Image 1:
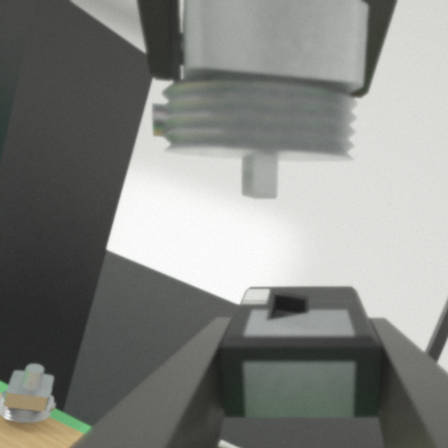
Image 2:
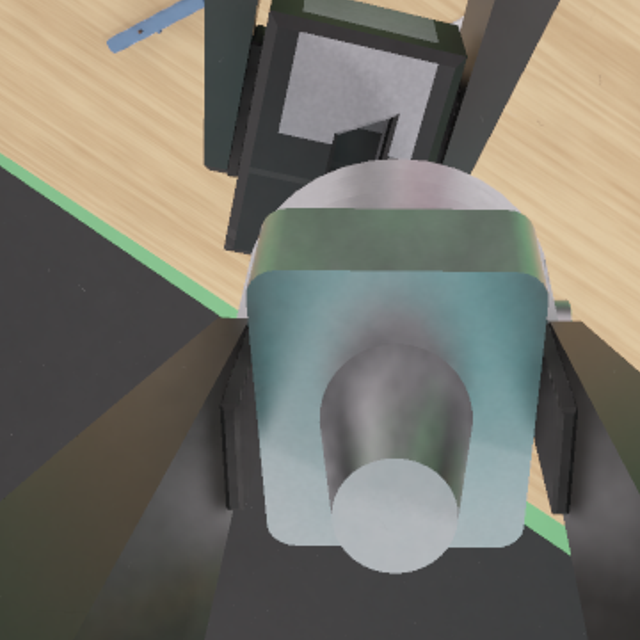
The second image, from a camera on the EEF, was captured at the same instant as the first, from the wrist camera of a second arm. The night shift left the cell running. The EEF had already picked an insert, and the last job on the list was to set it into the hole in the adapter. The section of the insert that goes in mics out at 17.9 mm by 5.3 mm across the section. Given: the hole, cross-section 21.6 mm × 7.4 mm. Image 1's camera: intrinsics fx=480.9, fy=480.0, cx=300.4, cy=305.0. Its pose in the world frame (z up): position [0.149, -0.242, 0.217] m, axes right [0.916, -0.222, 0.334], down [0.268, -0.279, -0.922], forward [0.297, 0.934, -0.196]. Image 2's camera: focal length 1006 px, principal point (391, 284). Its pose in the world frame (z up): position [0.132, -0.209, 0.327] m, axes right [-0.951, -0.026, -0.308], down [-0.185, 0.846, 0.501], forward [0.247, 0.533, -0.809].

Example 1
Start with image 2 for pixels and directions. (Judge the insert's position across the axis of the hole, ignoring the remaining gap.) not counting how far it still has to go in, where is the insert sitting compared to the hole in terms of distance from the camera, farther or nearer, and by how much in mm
farther, 1 mm

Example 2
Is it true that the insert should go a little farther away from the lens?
No

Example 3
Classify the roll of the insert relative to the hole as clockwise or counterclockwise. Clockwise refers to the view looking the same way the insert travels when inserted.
Counterclockwise

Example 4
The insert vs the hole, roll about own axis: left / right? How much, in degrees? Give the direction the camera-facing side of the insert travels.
14° left
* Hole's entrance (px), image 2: (353, 177)
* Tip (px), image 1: (259, 197)
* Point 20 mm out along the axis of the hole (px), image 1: (288, 213)

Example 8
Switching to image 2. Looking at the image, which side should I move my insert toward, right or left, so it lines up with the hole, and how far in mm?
Left, 6 mm

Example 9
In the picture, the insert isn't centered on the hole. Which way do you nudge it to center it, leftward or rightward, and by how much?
Leftward, 6 mm
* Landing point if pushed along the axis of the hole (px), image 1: (262, 304)
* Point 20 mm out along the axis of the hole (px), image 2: (353, 242)

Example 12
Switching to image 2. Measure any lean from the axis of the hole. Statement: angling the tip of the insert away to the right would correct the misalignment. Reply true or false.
false

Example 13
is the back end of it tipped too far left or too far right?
left
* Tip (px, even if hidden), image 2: (398, 261)

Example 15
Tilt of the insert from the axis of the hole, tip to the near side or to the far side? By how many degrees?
2° to the near side

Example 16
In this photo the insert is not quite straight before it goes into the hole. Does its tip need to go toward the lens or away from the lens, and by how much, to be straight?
Away from the lens, 2°
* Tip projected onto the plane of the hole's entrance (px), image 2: (391, 183)
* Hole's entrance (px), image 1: (289, 304)
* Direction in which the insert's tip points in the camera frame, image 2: [0.01, -0.56, 0.83]
